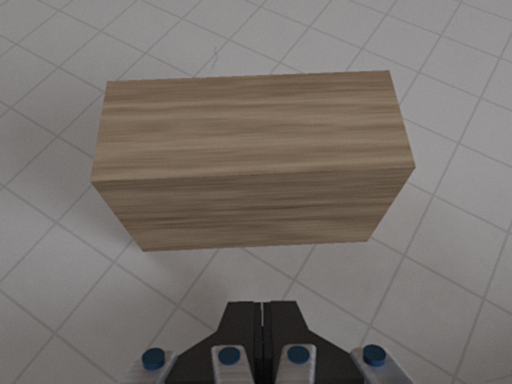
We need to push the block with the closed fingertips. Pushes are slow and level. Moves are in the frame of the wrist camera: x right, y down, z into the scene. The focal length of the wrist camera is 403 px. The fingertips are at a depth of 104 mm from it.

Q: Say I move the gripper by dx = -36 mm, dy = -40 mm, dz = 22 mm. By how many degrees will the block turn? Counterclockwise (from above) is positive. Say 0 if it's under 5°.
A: -30
